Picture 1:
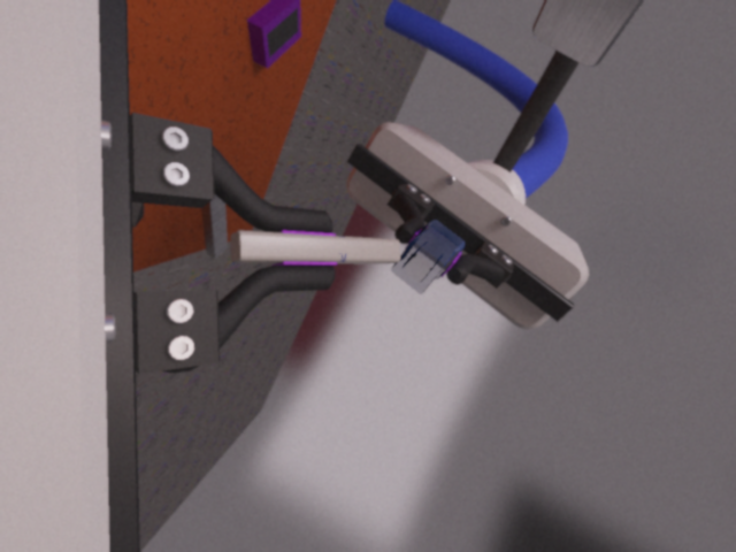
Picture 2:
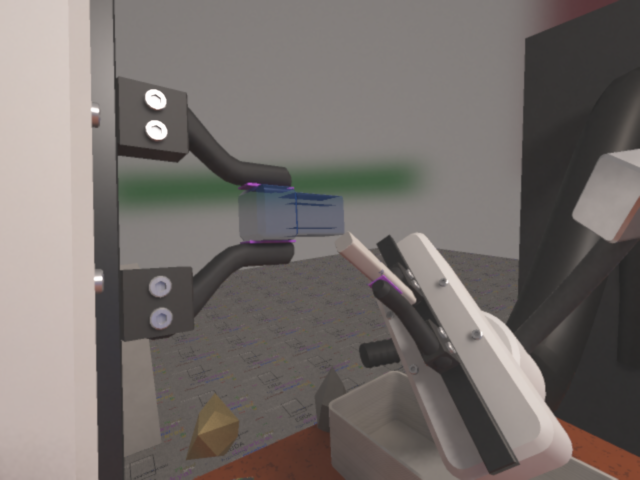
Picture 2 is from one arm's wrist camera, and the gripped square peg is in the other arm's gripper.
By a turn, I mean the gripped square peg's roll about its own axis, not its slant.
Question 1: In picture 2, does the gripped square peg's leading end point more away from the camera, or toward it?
Toward

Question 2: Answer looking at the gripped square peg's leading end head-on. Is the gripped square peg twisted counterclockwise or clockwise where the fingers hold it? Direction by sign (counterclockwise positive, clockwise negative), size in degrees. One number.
0

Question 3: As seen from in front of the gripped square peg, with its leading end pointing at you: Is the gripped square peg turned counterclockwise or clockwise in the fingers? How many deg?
0°
